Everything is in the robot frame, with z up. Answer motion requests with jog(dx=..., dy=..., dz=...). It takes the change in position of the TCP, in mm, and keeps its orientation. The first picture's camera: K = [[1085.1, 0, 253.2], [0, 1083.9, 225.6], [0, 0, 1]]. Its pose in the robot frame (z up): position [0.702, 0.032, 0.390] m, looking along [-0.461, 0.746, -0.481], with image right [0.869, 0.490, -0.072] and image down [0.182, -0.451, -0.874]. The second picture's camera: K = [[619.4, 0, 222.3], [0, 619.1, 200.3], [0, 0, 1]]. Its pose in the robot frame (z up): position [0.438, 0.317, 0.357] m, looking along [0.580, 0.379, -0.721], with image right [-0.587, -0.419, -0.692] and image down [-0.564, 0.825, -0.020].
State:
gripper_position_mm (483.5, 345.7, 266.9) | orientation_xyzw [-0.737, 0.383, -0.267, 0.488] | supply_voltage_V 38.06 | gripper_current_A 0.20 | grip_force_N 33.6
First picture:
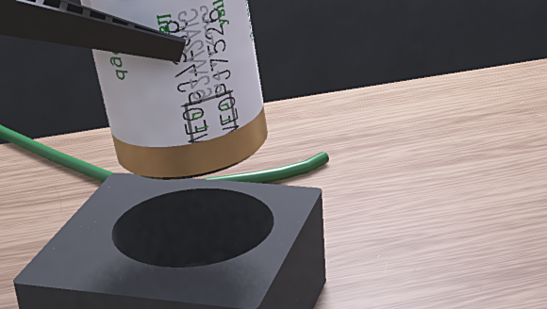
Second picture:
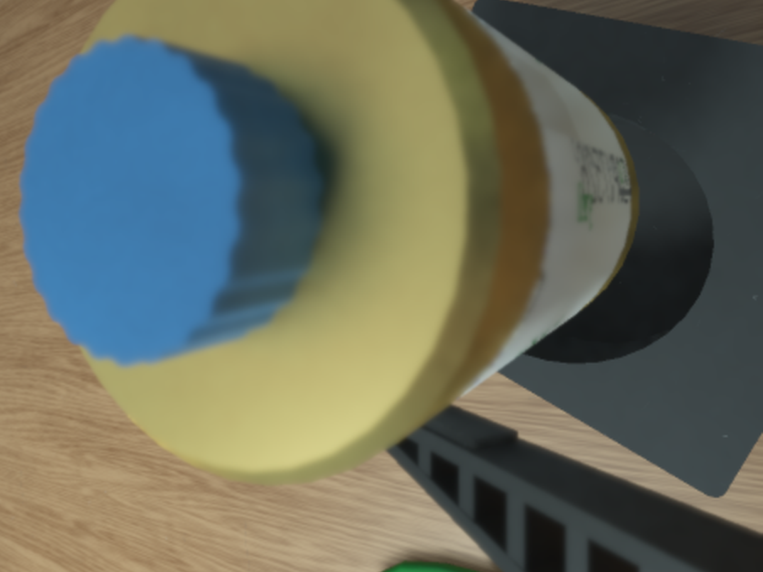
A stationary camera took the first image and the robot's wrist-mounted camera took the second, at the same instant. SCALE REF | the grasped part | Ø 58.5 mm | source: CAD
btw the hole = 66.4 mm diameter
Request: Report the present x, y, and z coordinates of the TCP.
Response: (483.5, 345.7, 266.9)
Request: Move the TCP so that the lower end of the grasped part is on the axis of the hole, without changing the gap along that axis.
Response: jog(dx=-7.6, dy=4.6, dz=0.0)
